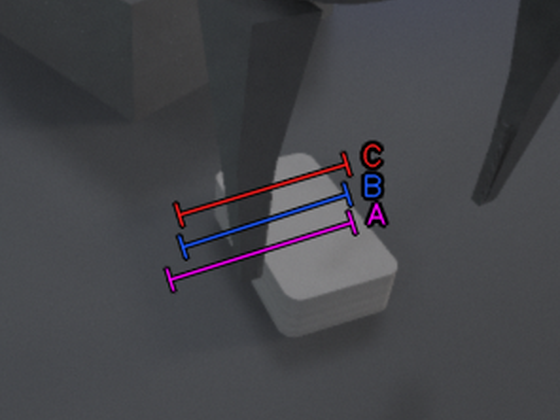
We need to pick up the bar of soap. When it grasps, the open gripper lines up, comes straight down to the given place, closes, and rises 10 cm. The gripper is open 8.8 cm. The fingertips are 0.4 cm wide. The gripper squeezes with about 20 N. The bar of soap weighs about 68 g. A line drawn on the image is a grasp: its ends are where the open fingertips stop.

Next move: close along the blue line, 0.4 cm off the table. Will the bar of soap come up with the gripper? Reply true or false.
true
